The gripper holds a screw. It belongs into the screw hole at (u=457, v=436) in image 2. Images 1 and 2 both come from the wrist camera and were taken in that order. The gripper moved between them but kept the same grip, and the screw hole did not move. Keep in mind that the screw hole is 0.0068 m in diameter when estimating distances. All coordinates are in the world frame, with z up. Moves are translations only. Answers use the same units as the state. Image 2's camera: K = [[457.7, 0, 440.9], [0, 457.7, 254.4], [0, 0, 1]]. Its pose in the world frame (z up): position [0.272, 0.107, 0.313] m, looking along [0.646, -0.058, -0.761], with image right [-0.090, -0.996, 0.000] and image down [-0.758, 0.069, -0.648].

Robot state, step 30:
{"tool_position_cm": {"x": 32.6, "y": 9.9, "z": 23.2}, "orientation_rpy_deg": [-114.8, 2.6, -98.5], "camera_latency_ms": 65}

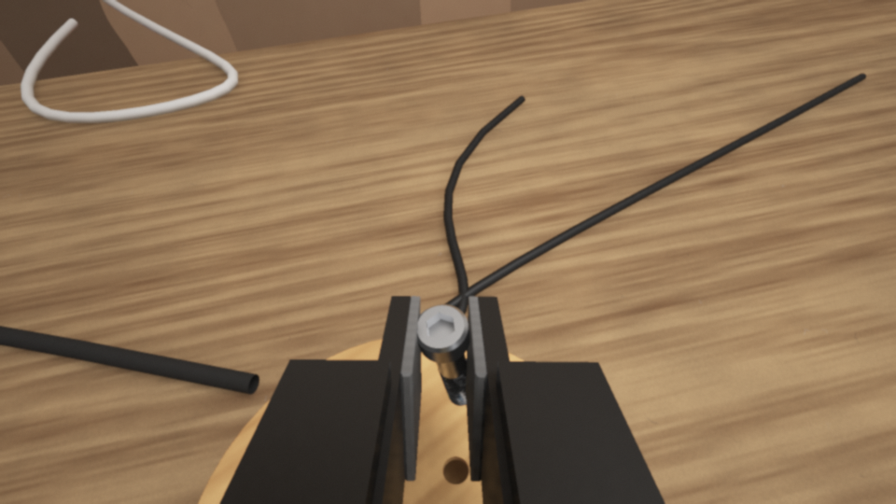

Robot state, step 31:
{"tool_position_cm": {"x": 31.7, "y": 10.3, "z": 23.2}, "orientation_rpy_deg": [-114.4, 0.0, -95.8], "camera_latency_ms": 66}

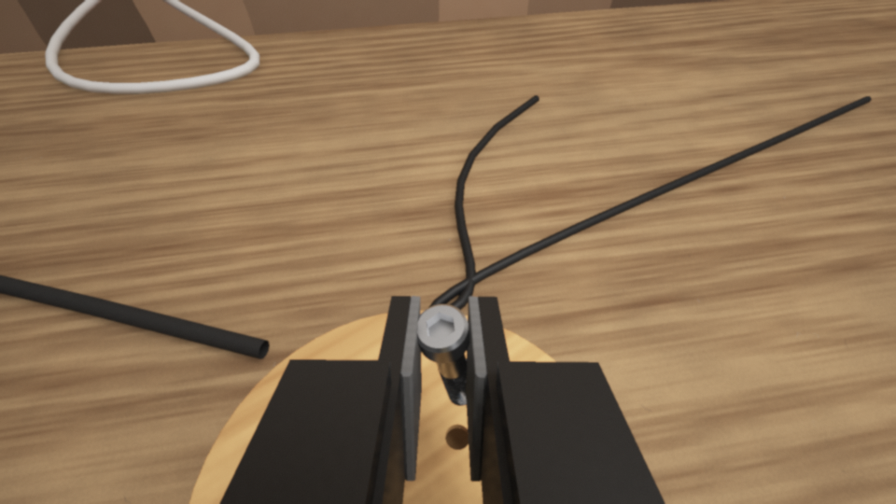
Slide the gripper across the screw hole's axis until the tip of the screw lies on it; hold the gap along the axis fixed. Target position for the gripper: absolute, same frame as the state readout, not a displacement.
{"x": 31.7, "y": 10.3, "z": 23.2}
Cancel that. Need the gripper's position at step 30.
{"x": 32.6, "y": 9.9, "z": 23.2}
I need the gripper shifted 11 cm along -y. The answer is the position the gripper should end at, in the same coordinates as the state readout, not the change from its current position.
{"x": 31.7, "y": -0.7, "z": 23.2}
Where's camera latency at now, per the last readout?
66 ms
